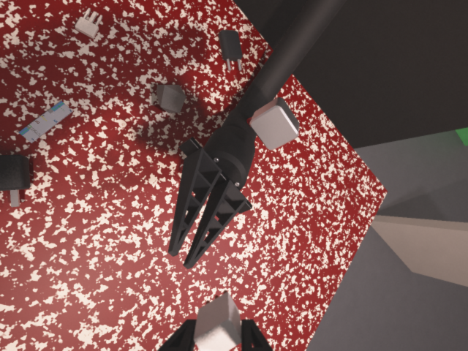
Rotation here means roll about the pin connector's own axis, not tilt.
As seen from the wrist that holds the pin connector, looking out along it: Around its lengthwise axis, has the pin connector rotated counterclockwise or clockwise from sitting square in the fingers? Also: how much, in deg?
counterclockwise, 29°
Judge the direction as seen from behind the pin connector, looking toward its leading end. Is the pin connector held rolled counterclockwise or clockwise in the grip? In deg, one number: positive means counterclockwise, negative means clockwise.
29
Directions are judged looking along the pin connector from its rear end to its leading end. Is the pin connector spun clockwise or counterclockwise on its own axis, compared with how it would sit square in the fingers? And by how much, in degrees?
counterclockwise, 29°
